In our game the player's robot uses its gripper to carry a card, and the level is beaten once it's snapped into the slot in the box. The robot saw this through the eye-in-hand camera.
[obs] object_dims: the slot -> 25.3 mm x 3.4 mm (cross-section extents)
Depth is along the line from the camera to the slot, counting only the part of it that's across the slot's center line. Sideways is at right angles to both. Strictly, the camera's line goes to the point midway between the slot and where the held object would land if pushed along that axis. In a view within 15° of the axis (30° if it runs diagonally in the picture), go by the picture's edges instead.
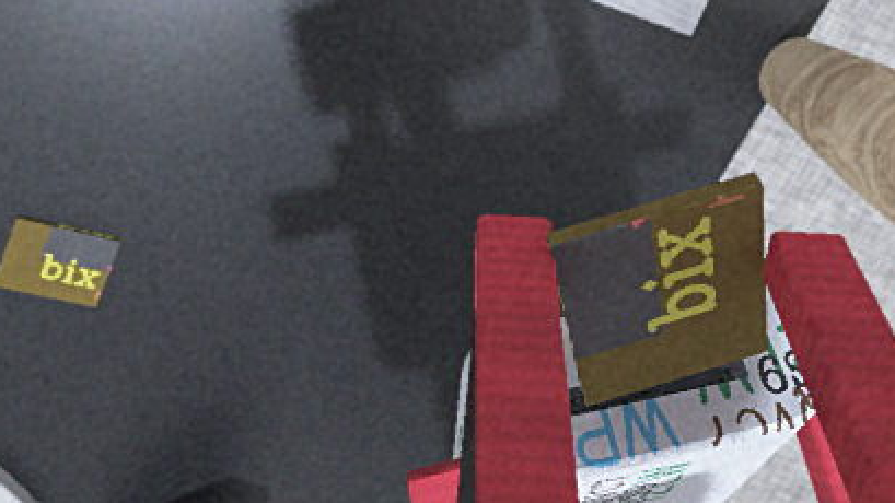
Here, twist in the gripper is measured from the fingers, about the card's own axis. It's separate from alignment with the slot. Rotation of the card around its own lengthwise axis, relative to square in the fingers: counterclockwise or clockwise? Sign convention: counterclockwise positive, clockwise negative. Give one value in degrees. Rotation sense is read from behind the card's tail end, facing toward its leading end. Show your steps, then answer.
Across its leading end, its midline runs from (584, 400) to (763, 345)
Square in the fingers, that would run from (580, 379) to (771, 365)
So it's rolled about 14° counterclockwise
So: +14
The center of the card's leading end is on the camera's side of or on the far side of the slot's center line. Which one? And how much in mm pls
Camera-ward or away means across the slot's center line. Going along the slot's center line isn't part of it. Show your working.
Leading end at (674, 372), slot at (653, 383)
Gap along the axis ≈ 3.4 mm
Pushed straight in, it lands at (669, 381)
Its miss has a component of 11.4 px away from the camera
Scale that way ≈ 7.4 px/mm
Offset = 11.4 / 7.4 = 1.5 mm
So: far side, 1.5 mm
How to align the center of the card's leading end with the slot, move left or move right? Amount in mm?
left, 1.4 mm
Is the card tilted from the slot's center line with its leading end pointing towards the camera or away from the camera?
towards
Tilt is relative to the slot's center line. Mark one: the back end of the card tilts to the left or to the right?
left
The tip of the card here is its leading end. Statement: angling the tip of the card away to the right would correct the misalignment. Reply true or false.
false
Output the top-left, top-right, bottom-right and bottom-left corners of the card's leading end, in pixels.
(581, 392), (760, 338), (767, 352), (586, 407)
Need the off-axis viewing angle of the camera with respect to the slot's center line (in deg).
21°
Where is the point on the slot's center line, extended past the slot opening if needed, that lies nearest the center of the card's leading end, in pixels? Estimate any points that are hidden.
(658, 375)
